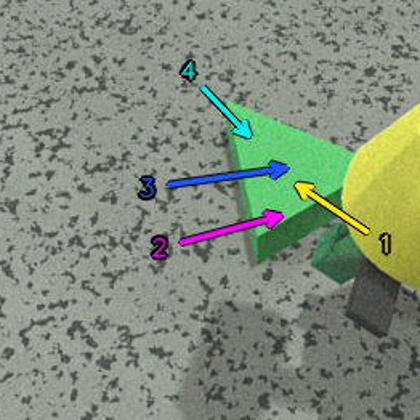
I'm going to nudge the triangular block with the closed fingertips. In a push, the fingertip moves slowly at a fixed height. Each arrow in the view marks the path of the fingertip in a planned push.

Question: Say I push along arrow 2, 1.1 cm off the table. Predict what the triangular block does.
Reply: It slides, and turns counterclockwise by about 35° (seen from above).
